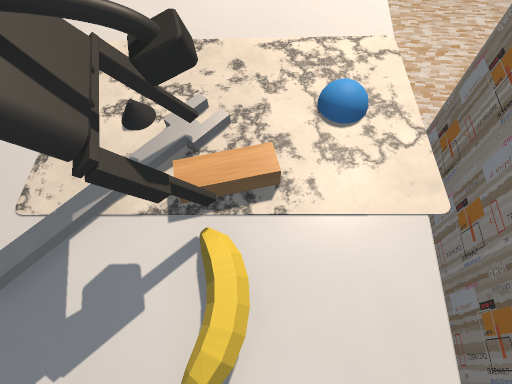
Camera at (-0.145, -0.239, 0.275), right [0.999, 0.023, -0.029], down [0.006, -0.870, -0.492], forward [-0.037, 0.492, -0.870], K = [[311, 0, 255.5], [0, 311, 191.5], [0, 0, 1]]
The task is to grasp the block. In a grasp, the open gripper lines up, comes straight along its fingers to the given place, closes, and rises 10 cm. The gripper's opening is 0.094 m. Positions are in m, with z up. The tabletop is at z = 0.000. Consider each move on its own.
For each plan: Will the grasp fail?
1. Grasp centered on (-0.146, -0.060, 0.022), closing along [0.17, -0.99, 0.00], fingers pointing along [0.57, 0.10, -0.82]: No
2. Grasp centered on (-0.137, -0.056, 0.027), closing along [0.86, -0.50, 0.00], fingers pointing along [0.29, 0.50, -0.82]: Yes
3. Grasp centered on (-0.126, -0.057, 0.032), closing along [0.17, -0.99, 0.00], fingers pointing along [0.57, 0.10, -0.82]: Yes
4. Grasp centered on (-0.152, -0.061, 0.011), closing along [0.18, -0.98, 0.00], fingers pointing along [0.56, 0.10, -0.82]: No
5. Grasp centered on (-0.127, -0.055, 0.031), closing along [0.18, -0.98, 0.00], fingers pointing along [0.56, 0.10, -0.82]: Yes
